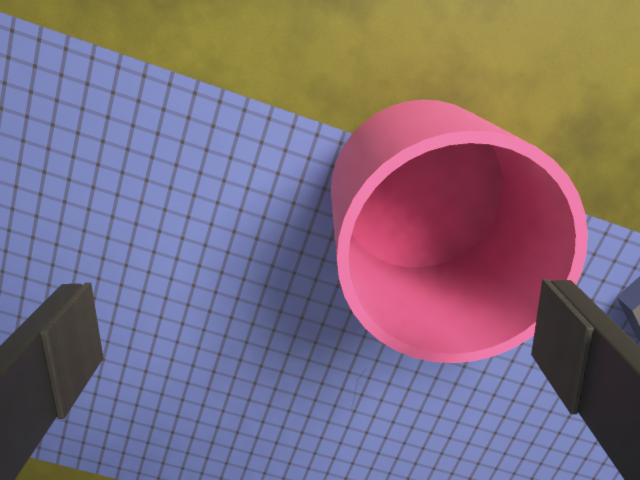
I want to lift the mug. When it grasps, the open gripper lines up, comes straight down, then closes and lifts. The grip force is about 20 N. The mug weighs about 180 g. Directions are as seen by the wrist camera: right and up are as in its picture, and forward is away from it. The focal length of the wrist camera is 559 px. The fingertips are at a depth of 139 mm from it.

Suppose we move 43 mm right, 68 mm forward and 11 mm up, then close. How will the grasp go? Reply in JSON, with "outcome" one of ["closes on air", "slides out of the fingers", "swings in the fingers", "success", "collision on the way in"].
{"outcome": "success"}
